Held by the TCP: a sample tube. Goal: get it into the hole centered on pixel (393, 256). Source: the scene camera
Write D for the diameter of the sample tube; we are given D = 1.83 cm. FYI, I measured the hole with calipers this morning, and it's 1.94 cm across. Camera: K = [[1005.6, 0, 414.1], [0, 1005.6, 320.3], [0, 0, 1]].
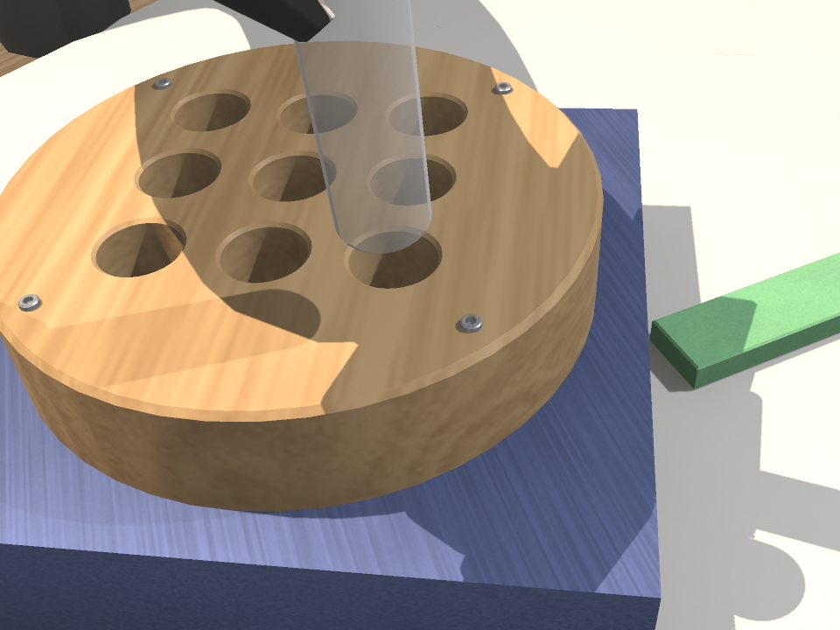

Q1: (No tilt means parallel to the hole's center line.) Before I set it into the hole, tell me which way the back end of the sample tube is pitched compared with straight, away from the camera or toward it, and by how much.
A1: Toward the camera by 10°
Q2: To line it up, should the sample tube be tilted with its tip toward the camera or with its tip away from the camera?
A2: Tilt it 10° with its tip toward the camera.
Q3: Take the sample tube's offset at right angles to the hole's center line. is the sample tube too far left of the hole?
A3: yes
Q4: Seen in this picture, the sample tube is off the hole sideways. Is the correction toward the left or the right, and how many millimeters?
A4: Toward the right, 1 mm
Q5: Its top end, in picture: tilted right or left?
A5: left
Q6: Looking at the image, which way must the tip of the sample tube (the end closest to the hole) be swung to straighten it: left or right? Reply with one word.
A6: left
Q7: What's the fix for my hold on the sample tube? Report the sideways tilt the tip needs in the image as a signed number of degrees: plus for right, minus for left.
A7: -2°
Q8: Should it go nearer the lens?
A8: No
